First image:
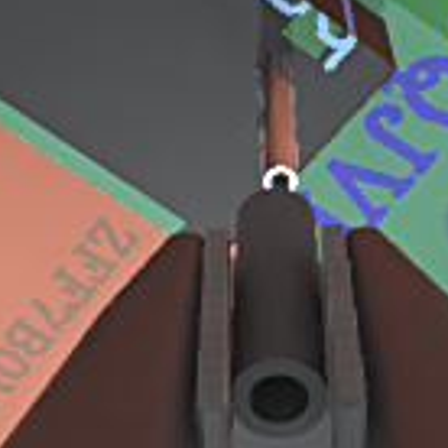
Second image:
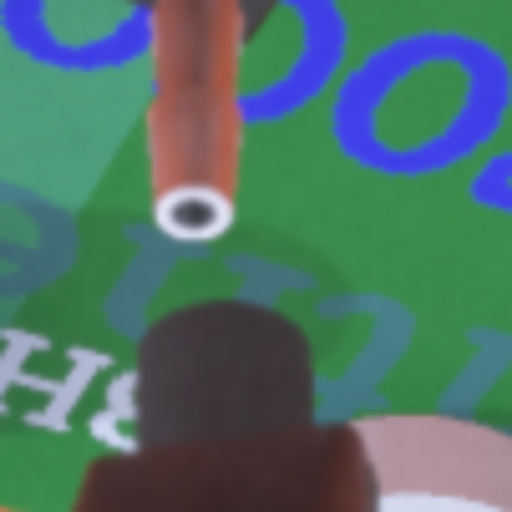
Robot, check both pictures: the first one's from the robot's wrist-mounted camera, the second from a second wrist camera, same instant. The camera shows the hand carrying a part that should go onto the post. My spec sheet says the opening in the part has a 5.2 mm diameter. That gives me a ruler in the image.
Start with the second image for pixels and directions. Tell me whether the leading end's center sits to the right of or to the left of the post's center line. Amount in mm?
right, 1.6 mm
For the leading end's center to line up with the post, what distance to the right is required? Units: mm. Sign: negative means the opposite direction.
-1.6
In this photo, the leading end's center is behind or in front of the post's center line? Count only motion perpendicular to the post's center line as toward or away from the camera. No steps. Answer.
in front
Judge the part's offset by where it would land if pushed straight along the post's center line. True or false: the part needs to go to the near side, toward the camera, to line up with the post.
False
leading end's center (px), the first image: (276, 219)
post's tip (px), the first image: (280, 181)
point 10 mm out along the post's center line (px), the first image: (283, 236)
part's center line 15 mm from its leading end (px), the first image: (277, 315)
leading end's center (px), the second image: (224, 353)
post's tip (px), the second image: (193, 214)
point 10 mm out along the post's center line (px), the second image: (191, 374)
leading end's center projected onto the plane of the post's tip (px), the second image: (225, 199)
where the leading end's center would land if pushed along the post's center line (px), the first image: (273, 168)
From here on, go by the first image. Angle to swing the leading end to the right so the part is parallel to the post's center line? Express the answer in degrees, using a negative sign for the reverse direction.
-1.0
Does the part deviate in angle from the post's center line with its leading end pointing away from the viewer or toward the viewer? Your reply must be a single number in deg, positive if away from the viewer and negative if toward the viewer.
1.0
